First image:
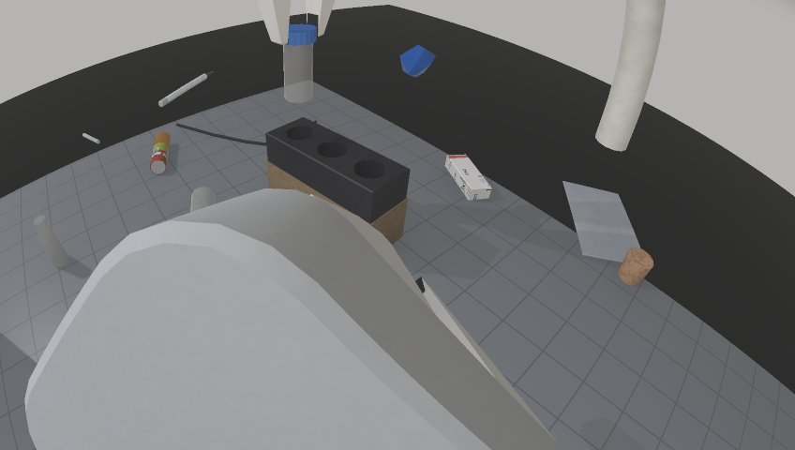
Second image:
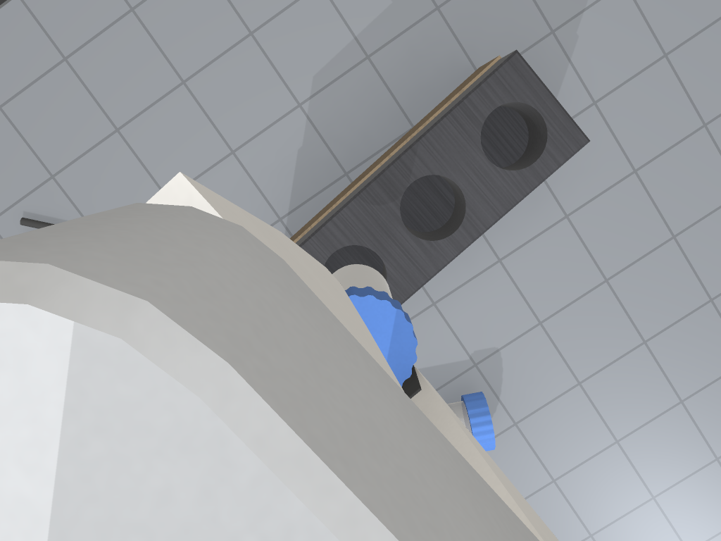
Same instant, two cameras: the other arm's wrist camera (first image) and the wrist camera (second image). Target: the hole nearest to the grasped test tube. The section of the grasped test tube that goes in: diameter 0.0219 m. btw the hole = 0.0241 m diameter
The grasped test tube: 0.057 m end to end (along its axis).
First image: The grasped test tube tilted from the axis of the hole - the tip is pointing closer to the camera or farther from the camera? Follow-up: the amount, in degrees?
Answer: 0°
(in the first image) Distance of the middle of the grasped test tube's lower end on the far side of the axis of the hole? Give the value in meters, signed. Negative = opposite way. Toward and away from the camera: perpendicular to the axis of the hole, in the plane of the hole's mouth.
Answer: -0.0003
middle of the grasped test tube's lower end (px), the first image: (298, 98)
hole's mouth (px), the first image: (299, 132)
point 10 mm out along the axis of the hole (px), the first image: (299, 122)
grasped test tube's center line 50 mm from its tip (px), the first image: (298, 37)
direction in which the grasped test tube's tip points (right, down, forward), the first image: [-0.10, 0.74, 0.66]
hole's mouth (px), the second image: (354, 277)
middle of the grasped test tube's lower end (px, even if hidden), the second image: (356, 296)
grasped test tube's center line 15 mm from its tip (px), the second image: (357, 308)
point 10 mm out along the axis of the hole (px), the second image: (354, 282)
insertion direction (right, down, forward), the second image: [-0.02, -0.18, 0.98]
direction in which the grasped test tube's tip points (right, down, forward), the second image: [-0.02, -0.19, 0.98]
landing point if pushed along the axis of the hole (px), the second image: (355, 278)
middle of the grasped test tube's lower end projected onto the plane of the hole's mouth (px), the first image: (299, 133)
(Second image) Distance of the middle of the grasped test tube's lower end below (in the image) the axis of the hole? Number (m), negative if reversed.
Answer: +0.0003
